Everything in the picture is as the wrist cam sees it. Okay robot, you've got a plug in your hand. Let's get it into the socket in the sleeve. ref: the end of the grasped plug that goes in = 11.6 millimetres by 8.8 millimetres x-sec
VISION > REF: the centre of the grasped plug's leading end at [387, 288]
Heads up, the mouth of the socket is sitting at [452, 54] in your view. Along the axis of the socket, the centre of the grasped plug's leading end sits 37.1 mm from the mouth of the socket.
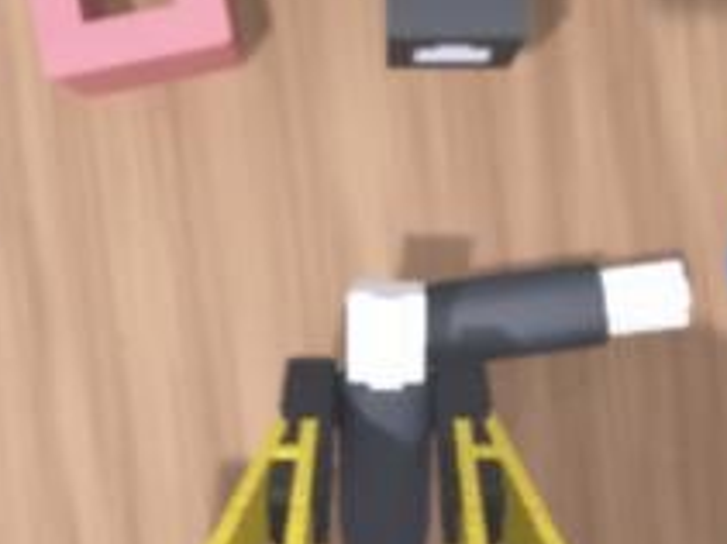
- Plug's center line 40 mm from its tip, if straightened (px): [387, 537]
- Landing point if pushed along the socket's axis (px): [387, 54]
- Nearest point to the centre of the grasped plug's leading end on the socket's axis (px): [451, 288]
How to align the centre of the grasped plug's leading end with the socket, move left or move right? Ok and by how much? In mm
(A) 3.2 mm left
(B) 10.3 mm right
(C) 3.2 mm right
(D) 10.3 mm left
B
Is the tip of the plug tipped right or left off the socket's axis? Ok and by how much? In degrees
Right, 1°
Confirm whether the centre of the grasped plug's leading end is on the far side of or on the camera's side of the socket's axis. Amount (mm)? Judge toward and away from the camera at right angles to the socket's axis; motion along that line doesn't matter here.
Unclear from this view: probably between 4.0 mm to the camera's side and 6.0 mm to the far side. I'd look again from closer, or from another side.
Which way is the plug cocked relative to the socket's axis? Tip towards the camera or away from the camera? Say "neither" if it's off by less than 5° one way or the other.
Towards
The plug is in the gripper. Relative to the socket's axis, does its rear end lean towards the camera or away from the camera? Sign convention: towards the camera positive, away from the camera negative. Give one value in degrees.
-20
